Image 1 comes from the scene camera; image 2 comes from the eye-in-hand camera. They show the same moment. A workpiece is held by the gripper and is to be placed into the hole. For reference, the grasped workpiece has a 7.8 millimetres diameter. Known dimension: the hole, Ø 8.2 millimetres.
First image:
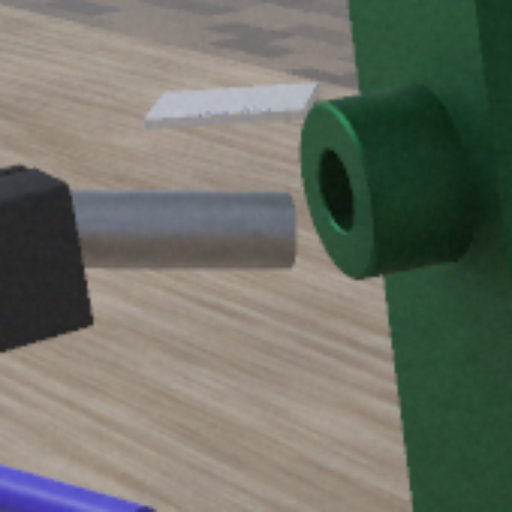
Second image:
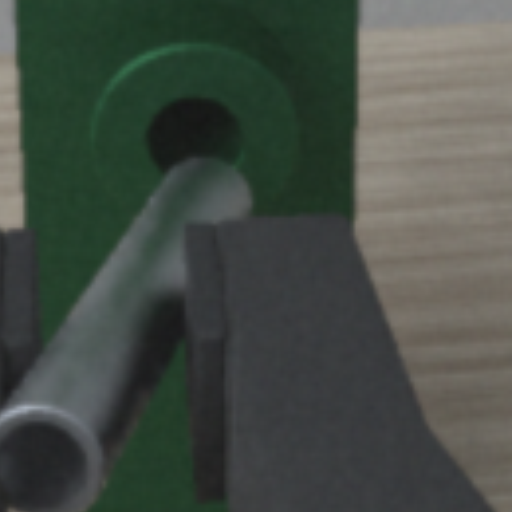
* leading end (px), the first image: (288, 230)
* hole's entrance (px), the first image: (335, 191)
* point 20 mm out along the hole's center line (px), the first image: (149, 226)
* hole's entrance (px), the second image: (195, 142)
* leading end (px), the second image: (205, 201)
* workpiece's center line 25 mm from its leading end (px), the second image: (143, 302)
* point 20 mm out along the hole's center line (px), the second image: (193, 249)
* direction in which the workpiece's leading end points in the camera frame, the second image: [0.20, -0.23, 0.95]
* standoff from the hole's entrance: 5.9 mm
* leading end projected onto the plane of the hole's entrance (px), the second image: (205, 171)
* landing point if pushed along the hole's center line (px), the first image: (342, 220)

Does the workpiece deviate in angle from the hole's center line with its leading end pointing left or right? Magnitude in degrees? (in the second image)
10 degrees right

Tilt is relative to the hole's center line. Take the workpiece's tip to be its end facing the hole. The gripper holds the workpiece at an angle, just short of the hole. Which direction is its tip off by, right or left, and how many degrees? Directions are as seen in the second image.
Right, 10 degrees

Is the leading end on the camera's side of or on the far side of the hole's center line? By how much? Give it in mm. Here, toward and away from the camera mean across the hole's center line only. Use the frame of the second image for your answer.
2.8 mm to the far side

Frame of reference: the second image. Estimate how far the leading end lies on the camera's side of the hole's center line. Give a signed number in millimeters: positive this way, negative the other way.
-2.8

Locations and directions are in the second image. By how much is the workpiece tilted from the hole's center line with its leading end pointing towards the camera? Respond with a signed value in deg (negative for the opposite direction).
-9

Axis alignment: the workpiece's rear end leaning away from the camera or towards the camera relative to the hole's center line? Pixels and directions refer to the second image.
towards

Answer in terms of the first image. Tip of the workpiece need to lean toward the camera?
No
